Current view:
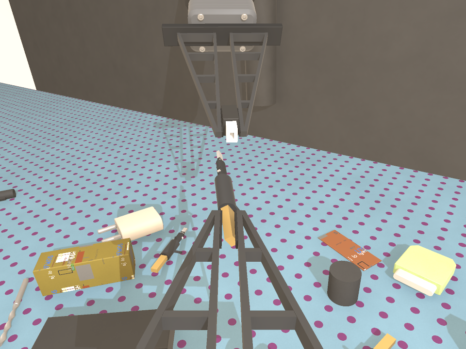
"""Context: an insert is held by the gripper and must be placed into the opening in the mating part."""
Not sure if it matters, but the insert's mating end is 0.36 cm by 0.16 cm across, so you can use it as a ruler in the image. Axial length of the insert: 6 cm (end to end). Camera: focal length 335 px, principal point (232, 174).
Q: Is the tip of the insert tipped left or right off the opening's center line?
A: Left
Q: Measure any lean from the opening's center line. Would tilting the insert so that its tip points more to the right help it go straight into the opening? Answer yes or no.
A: yes
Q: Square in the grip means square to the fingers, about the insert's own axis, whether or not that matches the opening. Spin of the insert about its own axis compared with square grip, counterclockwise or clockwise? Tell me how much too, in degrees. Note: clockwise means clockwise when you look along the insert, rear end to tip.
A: Can't tell exactly from this view: probably between 24° counterclockwise and 65° counterclockwise. A closer look or another angle would help.
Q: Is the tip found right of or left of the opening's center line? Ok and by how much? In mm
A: Left, 7.9 mm
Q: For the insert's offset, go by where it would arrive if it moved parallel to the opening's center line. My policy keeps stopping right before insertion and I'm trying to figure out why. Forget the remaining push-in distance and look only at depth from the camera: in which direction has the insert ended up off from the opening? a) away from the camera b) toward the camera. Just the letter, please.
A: a
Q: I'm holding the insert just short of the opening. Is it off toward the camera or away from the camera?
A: It's off away from the camera.
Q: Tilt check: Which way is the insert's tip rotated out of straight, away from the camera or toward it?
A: The tip is rotated 6° toward the camera.
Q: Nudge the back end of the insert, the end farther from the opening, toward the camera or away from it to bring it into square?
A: Toward the camera
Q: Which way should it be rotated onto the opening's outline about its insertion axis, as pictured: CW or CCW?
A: CW
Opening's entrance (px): (232, 136)
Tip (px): (219, 153)
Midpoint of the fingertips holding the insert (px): (228, 214)
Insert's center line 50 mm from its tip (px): (229, 222)
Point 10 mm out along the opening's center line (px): (233, 144)
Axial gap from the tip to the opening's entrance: 8.4 mm
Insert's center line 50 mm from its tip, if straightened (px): (223, 214)
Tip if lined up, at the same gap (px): (233, 143)
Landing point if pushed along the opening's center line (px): (218, 145)
